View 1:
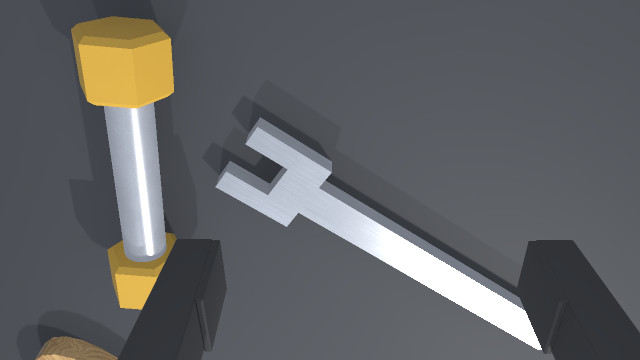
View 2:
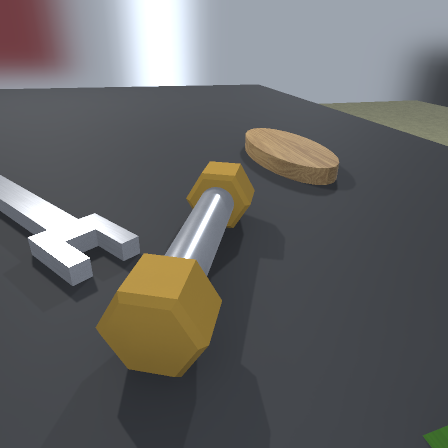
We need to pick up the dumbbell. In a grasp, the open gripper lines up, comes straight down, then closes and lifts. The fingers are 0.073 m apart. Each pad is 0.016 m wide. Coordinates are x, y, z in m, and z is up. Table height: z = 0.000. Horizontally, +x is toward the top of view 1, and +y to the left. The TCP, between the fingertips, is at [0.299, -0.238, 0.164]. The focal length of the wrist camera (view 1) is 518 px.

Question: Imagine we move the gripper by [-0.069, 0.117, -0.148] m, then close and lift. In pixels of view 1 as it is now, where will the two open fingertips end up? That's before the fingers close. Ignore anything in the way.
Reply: [75, 181] and [204, 181]

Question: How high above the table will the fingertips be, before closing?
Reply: 0.016 m

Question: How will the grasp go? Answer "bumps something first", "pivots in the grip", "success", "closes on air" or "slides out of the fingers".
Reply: success

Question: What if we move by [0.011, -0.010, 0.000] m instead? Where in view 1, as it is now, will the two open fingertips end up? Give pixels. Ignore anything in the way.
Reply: [262, 229] and [575, 229]

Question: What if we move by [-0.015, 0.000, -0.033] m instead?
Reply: [247, 232] and [478, 232]

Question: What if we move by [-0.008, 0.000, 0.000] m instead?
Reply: [227, 289] and [514, 291]
